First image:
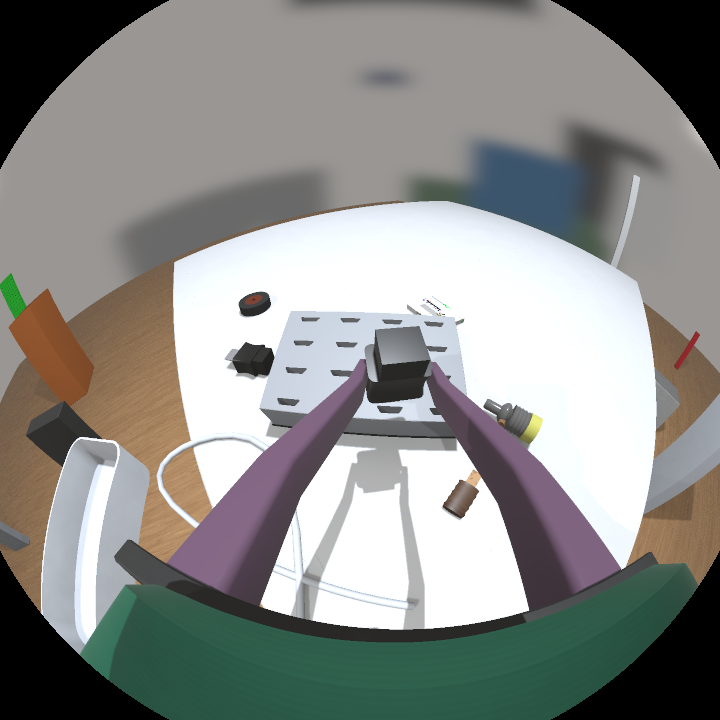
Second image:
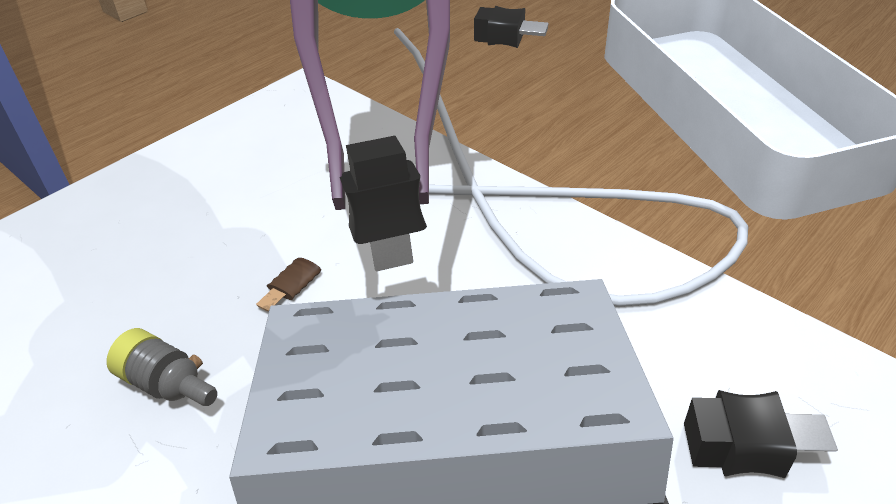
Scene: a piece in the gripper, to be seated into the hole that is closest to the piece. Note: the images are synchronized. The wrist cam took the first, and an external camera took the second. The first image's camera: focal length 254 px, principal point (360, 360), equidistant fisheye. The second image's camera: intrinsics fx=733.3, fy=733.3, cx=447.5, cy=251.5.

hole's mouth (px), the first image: (389, 409)
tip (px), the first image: (390, 399)
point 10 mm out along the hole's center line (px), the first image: (390, 403)
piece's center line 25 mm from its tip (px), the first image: (394, 379)
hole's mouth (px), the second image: (395, 304)
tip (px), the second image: (393, 265)
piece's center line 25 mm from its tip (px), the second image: (385, 216)
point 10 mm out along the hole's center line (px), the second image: (394, 286)
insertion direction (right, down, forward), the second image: [0.05, 0.85, 0.52]
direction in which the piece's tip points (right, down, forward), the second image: [0.10, 0.85, 0.52]
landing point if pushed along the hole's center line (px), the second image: (397, 302)
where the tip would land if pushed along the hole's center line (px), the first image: (388, 411)
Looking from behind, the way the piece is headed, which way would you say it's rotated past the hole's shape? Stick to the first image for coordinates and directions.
Counterclockwise.
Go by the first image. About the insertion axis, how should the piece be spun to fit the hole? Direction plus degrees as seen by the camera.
CW 12°
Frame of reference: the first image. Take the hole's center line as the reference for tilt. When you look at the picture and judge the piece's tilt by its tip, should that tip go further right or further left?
The tip should go further right.
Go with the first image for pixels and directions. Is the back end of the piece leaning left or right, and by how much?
Right, 3°
